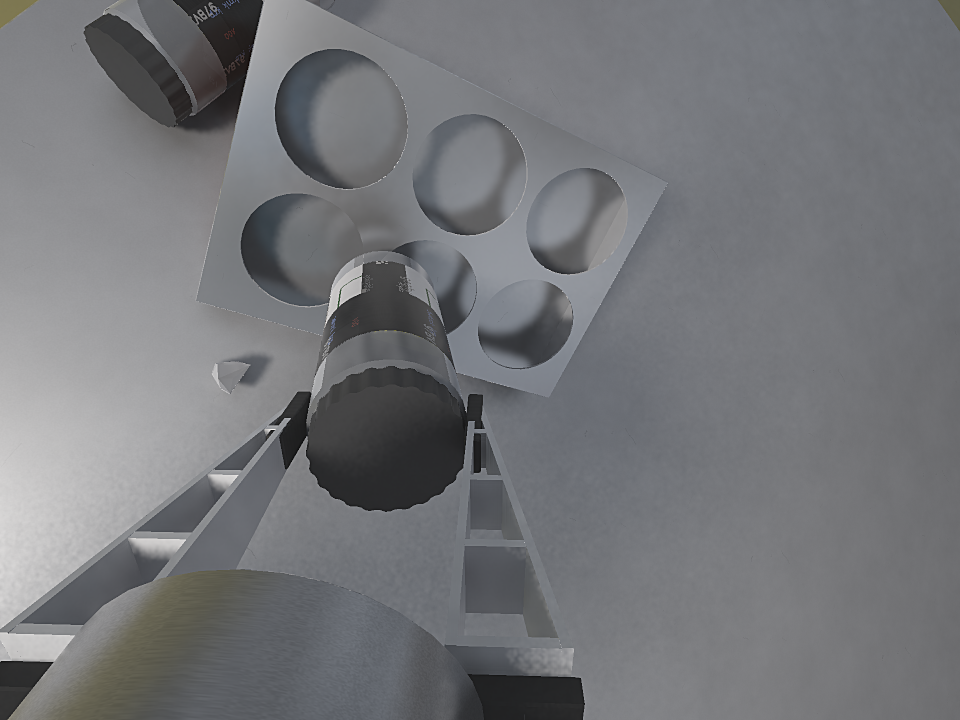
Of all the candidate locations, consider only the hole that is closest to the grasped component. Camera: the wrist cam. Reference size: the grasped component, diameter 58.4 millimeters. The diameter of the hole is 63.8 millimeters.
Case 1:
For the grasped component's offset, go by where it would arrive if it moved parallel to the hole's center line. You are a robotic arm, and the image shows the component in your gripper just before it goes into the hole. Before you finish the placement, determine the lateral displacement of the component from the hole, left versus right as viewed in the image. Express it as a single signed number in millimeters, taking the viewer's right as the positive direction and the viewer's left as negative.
-23.5 mm
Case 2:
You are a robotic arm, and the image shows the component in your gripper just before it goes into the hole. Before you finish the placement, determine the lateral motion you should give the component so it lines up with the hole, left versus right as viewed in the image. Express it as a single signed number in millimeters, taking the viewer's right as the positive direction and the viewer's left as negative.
+23.5 mm
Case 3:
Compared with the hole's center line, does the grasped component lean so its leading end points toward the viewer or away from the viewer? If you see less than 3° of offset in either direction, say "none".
none
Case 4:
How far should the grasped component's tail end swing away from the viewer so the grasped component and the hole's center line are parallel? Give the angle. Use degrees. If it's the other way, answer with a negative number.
0.7
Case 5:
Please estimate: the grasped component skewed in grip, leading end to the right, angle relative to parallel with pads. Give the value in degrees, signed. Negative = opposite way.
-11.3
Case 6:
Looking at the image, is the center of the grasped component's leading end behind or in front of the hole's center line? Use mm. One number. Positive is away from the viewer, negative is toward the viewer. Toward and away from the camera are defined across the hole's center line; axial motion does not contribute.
-6.1
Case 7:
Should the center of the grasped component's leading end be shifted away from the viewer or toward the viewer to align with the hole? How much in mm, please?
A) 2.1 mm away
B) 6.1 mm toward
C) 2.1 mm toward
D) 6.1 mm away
D
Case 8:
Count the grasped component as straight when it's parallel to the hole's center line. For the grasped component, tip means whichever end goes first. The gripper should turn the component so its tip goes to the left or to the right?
So the tip goes to the left.
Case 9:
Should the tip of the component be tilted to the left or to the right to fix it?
The tip should be tilted to the left.
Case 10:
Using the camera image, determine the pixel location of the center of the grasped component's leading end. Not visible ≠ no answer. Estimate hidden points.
[384, 300]
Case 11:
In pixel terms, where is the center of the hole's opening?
[424, 292]
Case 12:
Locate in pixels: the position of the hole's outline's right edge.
[476, 280]
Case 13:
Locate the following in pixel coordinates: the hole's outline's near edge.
[412, 241]
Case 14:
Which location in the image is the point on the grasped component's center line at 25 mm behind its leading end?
[384, 318]
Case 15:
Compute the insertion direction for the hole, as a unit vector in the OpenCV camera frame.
[-0.22, -0.48, 0.85]
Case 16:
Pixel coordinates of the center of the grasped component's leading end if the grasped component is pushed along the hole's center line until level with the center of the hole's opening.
[382, 292]
